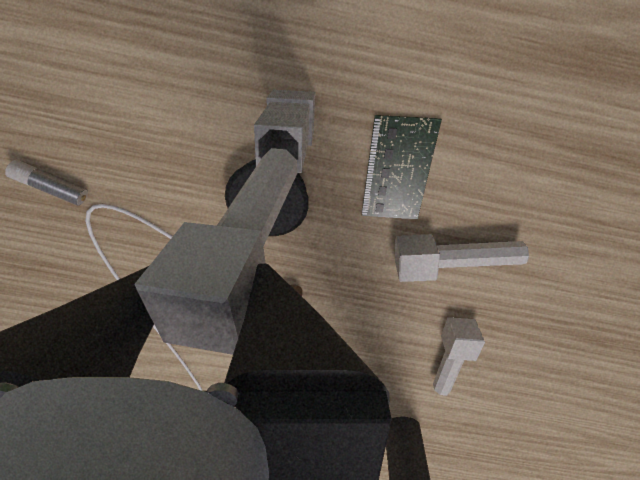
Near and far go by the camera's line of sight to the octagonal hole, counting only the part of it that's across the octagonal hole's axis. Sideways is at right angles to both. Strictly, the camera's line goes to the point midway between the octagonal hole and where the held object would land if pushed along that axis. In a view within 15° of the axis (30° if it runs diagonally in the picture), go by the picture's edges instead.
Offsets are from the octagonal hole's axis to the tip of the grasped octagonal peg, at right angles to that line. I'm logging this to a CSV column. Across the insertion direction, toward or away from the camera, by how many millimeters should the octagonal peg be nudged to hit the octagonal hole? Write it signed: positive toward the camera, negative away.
4.4
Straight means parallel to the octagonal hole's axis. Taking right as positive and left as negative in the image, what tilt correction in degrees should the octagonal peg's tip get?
-5°
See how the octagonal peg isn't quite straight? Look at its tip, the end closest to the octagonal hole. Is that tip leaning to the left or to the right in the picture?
Right
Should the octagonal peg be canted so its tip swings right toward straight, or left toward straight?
Left
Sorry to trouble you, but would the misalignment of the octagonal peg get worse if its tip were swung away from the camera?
No
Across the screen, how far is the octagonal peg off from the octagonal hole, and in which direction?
3.4 mm to the right
